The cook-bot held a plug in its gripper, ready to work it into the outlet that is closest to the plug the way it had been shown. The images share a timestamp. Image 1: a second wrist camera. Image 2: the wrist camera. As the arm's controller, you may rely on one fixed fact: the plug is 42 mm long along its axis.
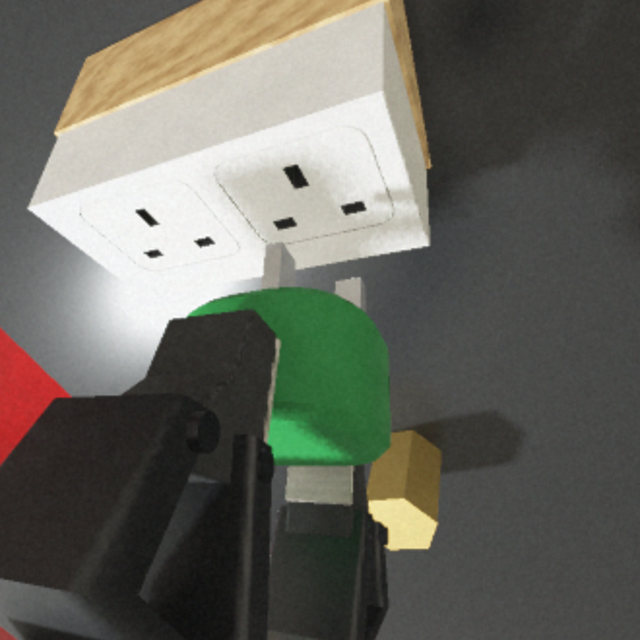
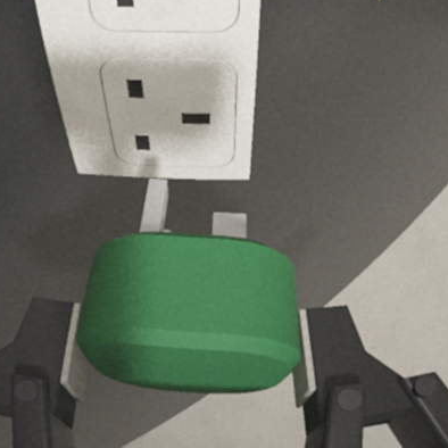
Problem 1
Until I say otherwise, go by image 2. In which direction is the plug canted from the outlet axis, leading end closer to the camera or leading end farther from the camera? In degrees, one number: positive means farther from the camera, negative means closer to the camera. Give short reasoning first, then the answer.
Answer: If it were straight, the plug would be seen about 55° from end-on
It's seen about 55° from end-on
Its rear end leans 55 - 55 = 0°
Final answer: 0

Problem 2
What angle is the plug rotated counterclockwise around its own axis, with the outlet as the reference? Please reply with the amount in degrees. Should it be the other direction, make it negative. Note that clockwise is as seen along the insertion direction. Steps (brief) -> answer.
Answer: Across its leading end, its midline runs from (154, 211) to (245, 216)
Matched to the outlet, that would run from (154, 212) to (245, 216)
So it's rolled about 2° clockwise
Final answer: -2

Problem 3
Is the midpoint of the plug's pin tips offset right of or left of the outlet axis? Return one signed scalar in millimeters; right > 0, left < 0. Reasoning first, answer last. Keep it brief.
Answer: Leading end at (199, 214), outlet at (170, 118)
Gap along the axis ≈ 32.5 mm
Pushed straight in, it lands at (203, 126)
Its miss has a component of 33.9 px right
Scale that way ≈ 3.36 px/mm
Offset = 33.9 / 3.36 = 10.1 mm
Final answer: +10.1

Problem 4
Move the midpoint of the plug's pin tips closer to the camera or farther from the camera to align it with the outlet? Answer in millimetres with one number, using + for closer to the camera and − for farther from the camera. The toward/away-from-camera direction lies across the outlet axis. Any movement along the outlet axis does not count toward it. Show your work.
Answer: Image 2: leading end at (199, 214), outlet at (170, 118)
Image 1: leading end at (293, 269), outlet at (306, 195)
Let g be the gap along the axis, d the offset away from image 2's camera, and s the offset to the right in image 2
s ≈ 10.1 mm
In image 2 it looks 23.6 mm out along the axis: 0.69 g + 0.73 d - 0.04 s = 23.6
In image 1 it looks 17.0 mm out along the axis: 0.74 g - 0.23 d - 0.63 s = 17.0
Solving: g = 32.3 mm, d = 2.4 mm
Final answer: +2.4
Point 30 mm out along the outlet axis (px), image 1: (298, 284)
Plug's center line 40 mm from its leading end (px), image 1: (281, 437)
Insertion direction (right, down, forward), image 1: [0.11, -0.89, 0.45]
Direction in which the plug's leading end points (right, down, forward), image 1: [0.08, -0.90, 0.43]
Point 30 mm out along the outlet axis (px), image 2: (160, 198)
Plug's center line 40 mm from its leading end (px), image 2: (187, 365)
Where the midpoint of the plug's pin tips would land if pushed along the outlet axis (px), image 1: (304, 167)
